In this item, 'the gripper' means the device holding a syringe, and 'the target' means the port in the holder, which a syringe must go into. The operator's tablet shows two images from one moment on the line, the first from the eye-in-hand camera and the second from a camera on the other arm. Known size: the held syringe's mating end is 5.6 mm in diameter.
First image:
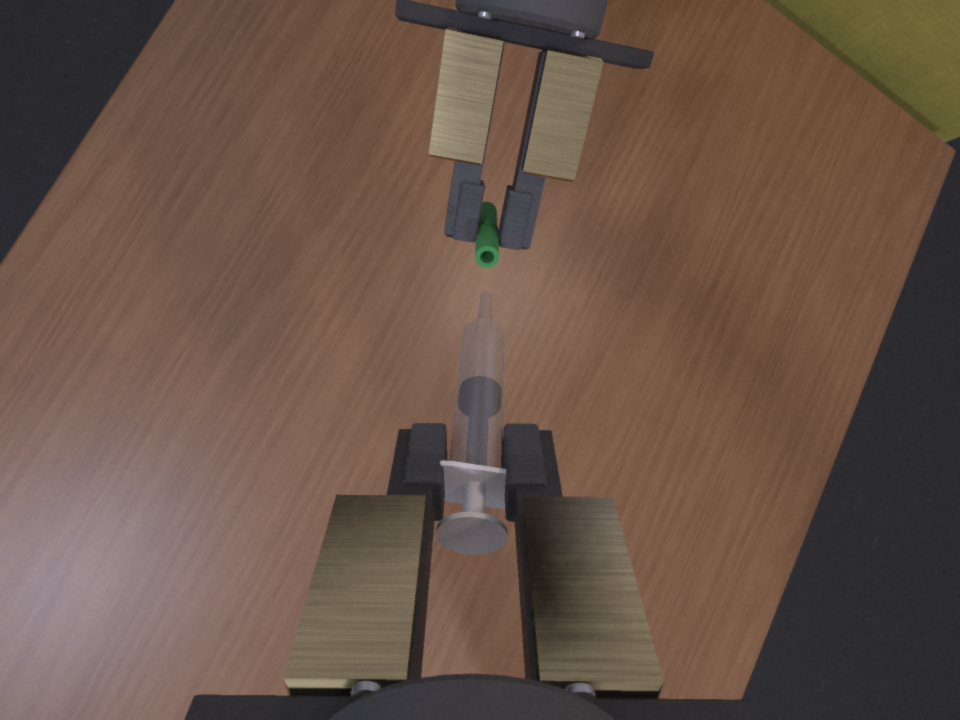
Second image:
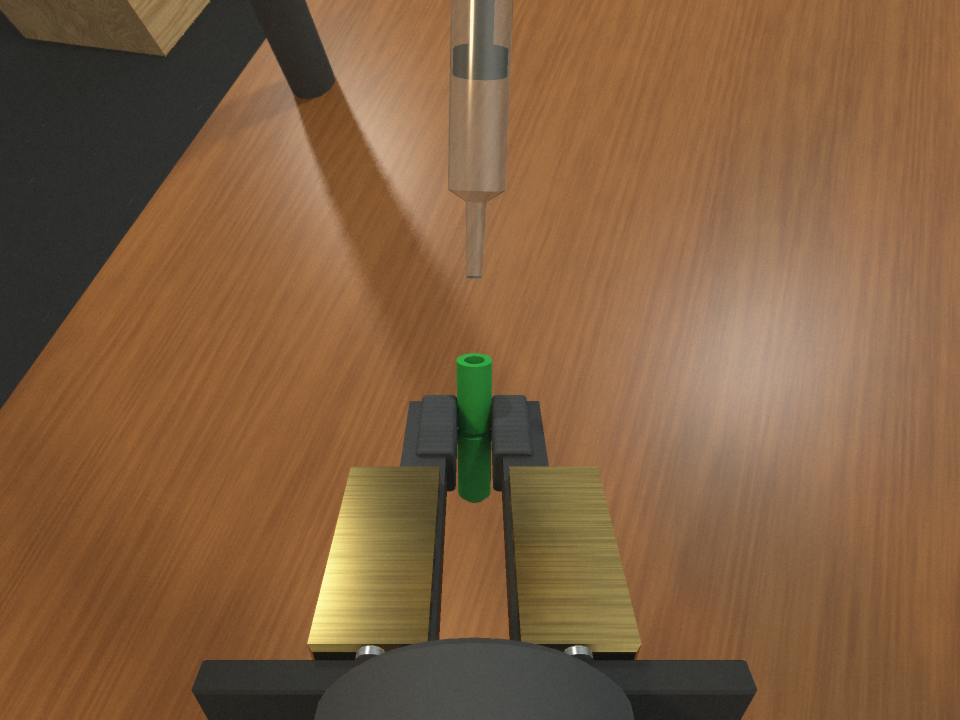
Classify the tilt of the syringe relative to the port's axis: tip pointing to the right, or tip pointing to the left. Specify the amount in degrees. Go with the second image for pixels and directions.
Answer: left, 2°
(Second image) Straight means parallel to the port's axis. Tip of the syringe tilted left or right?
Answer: Left
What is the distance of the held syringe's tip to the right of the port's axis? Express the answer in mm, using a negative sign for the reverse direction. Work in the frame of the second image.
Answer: -0.2
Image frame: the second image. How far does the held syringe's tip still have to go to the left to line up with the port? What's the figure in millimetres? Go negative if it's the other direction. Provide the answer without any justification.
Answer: -0.2
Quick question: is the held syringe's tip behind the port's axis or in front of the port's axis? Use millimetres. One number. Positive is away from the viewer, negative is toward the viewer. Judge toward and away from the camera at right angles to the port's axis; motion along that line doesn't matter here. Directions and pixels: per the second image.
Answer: 4.7
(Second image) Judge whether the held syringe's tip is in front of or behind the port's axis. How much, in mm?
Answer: behind, 4.7 mm
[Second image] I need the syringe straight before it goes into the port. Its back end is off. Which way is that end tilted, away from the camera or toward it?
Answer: Away from the camera.
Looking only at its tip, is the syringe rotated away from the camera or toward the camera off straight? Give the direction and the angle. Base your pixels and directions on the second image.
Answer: Toward the camera, 5°
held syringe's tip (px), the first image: [486, 296]
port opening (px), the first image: [487, 257]
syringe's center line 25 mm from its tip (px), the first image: [483, 337]
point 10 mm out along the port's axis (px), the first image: [487, 269]
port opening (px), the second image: [474, 360]
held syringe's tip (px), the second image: [473, 277]
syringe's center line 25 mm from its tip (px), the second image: [476, 185]
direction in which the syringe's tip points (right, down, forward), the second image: [-0.03, 0.96, 0.29]
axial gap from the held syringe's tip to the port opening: 23.4 mm
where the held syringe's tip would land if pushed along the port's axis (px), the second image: [473, 354]
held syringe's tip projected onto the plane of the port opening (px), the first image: [485, 266]
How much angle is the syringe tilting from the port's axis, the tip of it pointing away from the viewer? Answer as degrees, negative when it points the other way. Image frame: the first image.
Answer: -4
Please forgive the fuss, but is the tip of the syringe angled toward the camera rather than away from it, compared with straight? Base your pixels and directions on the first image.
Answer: Yes
